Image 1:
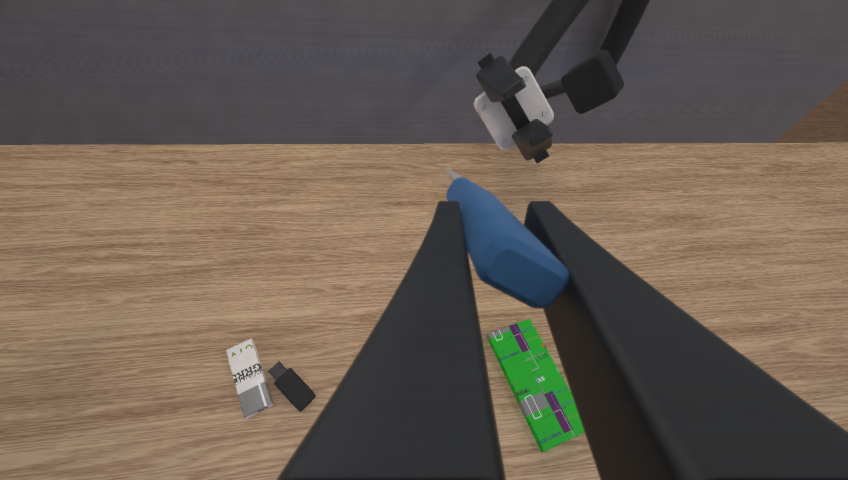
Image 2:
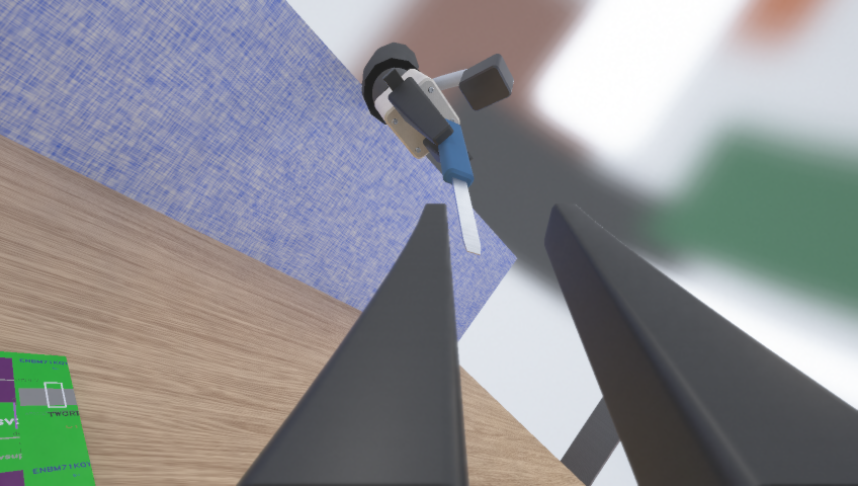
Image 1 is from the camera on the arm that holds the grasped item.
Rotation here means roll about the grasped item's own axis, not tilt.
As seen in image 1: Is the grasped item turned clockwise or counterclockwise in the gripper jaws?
Clockwise

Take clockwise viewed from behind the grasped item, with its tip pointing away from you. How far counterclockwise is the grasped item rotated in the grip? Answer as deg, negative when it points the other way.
-30.0

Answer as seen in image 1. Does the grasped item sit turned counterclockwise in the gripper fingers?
No
